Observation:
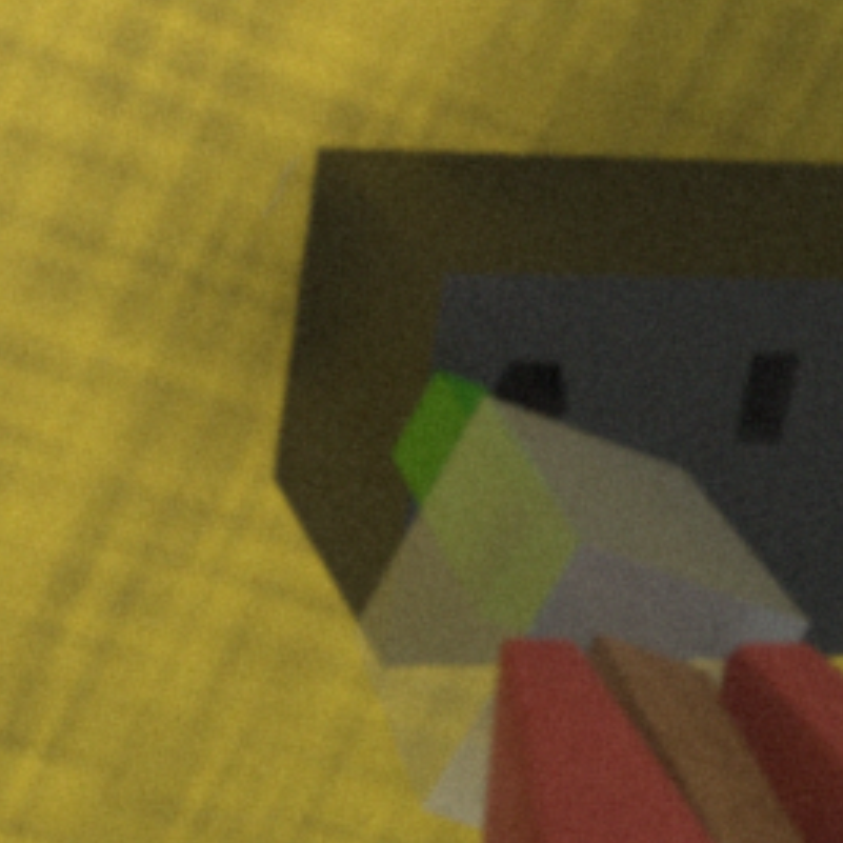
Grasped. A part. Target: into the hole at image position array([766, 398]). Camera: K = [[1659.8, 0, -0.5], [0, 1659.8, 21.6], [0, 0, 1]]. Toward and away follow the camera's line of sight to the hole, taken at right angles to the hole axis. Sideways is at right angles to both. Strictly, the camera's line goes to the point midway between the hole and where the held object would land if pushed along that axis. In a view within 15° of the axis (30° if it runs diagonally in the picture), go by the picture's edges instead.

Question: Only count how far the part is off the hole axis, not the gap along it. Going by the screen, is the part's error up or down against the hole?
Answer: The error is down on the screen.
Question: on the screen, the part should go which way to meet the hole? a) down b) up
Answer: b
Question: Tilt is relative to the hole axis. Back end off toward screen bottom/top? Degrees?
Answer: Toward screen bottom, 5°
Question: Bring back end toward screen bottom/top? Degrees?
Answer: Toward screen top, 5°
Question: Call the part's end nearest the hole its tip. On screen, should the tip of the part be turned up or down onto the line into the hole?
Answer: down
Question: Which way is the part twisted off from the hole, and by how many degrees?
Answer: Clockwise, 18°
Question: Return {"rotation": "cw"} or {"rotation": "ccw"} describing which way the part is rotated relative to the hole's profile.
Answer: {"rotation": "cw"}
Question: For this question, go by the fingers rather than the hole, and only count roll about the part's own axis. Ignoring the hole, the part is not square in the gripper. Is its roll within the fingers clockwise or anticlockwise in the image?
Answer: Clockwise
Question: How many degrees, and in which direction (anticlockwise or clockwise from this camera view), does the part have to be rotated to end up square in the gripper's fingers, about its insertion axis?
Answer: 21°, anticlockwise
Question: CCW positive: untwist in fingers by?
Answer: +21°
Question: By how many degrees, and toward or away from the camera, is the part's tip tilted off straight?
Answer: 2 degrees, away from the camera.
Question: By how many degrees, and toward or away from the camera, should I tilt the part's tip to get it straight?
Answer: 2 degrees, toward the camera.
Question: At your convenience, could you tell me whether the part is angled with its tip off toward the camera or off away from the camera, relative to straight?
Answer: Away
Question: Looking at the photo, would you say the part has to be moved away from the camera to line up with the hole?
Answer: Yes
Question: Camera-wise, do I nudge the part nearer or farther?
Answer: farther
